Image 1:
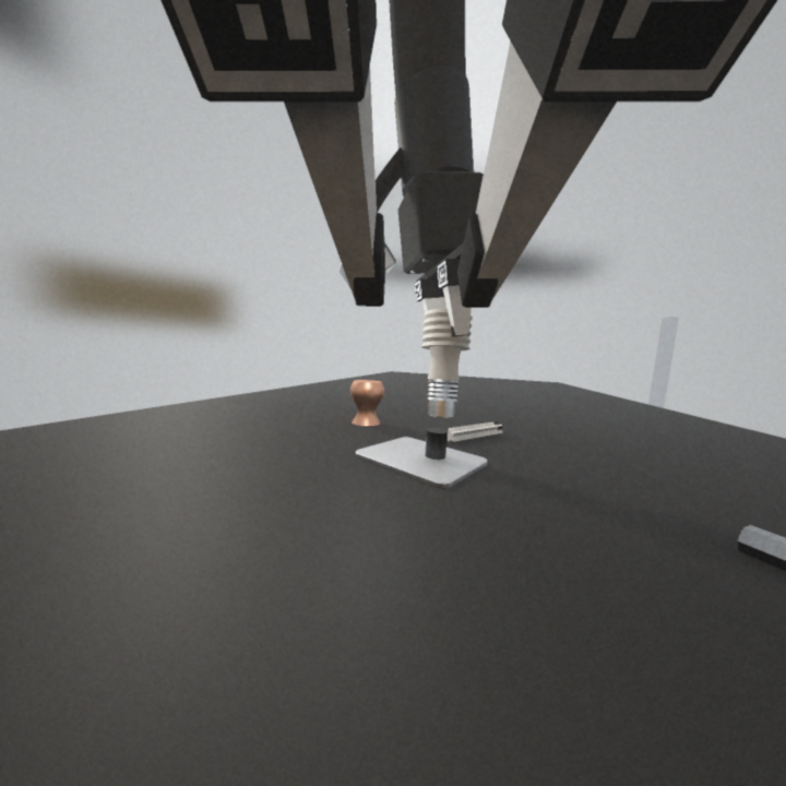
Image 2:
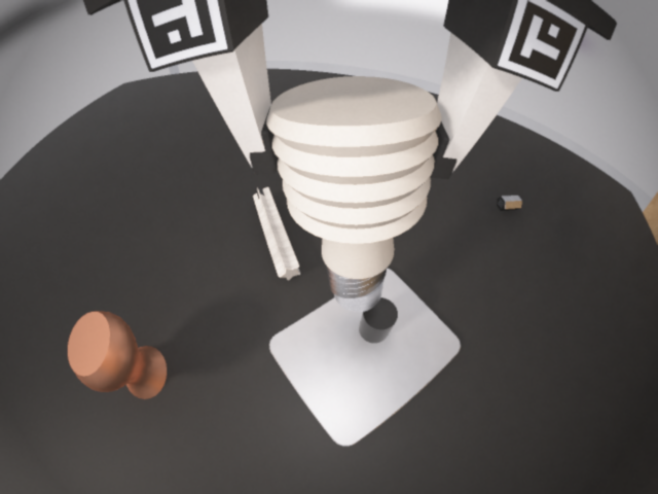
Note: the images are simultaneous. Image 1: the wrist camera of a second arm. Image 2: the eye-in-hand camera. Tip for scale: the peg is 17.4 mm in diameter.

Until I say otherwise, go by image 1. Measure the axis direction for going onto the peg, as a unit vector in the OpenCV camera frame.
[-0.05, 0.99, 0.12]
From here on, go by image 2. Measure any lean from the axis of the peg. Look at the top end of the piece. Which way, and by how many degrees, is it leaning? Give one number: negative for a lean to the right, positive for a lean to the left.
+5.3°
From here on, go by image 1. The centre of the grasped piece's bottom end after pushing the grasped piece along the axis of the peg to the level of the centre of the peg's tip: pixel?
[440, 427]
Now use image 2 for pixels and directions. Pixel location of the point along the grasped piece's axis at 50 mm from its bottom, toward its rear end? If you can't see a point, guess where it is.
[357, 209]
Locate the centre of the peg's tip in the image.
[380, 313]
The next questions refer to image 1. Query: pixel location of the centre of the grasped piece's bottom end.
[441, 415]
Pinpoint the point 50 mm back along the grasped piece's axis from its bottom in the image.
[444, 357]
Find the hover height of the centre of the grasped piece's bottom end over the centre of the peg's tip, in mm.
9.8 mm
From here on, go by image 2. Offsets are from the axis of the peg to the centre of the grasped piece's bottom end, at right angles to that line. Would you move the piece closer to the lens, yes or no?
Yes
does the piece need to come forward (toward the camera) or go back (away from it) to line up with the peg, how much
forward, 3.2 mm
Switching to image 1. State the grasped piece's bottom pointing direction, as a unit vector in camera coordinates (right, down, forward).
[-0.06, 1.00, 0.03]
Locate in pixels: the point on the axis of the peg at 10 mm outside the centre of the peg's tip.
[438, 418]
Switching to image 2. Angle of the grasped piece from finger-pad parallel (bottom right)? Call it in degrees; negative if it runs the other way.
5.0
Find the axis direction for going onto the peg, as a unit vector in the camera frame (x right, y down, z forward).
[0.00, 0.62, 0.79]
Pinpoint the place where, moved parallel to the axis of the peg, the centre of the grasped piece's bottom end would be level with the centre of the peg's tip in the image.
[356, 300]
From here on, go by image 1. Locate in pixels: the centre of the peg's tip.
[437, 430]
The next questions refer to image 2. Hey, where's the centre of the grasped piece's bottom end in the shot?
[358, 290]
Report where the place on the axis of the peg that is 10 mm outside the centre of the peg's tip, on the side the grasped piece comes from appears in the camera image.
[384, 304]
